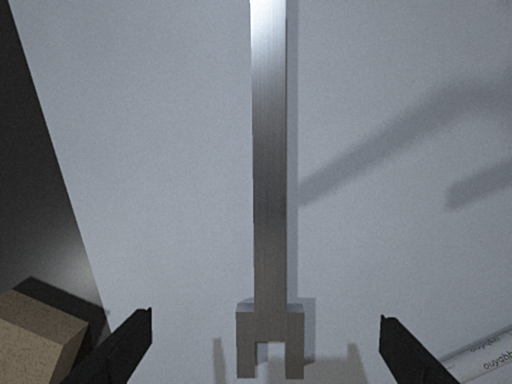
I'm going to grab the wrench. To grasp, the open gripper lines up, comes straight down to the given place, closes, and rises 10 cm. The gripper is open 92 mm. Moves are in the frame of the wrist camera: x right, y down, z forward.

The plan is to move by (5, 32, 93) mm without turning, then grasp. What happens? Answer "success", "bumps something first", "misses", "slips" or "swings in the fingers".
swings in the fingers

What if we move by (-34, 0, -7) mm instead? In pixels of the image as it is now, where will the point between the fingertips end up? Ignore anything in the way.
(176, 337)

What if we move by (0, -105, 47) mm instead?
(261, 105)
